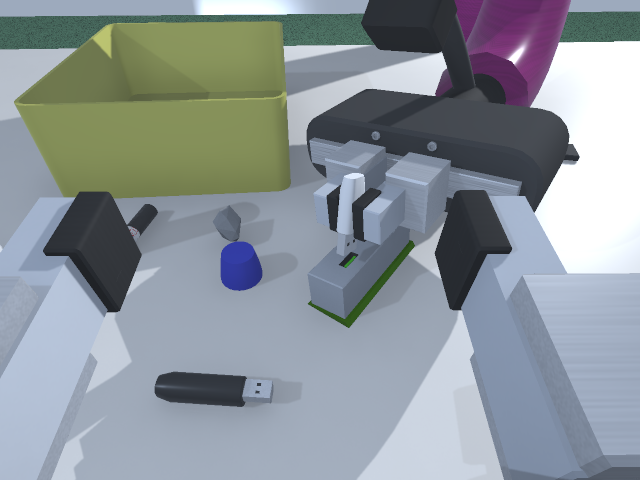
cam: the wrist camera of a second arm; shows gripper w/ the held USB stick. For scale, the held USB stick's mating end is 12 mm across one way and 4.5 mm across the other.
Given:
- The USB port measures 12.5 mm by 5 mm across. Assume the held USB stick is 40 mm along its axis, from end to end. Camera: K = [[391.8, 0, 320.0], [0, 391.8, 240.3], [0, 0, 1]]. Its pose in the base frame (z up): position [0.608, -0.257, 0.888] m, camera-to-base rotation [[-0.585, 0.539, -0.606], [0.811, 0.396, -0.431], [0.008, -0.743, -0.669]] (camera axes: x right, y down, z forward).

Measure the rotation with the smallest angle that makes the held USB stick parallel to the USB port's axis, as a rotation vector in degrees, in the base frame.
[0, 15, 2]
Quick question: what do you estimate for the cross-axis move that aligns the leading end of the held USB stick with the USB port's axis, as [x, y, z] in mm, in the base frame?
[-2.7, -0.7, -0.1]
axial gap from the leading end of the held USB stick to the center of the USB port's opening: 8 mm
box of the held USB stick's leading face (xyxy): [336, 246, 356, 256]
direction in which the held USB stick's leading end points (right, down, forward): [-0.06, 0.90, 0.43]
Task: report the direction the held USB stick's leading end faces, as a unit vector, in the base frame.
[0.26, 0.12, -0.96]
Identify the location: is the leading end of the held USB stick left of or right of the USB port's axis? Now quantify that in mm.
left, 1 mm
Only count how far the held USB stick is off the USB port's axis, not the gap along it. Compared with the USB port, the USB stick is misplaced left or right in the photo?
Left
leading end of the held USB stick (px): (346, 251)
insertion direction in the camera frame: [0.09, 0.79, 0.61]
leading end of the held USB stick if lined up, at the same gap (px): (348, 247)
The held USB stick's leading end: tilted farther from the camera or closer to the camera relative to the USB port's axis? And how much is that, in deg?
closer, 13 degrees
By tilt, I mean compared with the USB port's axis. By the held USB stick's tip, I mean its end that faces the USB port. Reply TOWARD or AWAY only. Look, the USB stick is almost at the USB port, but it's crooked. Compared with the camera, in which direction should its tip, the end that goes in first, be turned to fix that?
AWAY
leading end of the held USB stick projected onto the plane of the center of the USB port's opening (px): (347, 263)
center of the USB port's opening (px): (348, 259)
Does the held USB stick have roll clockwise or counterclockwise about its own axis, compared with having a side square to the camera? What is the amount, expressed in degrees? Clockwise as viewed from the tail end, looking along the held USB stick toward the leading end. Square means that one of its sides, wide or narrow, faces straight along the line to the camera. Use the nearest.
clockwise, 31 degrees
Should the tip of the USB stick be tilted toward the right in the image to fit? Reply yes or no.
yes
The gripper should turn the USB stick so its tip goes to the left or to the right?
So the tip goes to the right.
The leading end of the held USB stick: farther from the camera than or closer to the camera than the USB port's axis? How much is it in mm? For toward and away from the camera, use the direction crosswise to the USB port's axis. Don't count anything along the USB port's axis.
closer, 3 mm
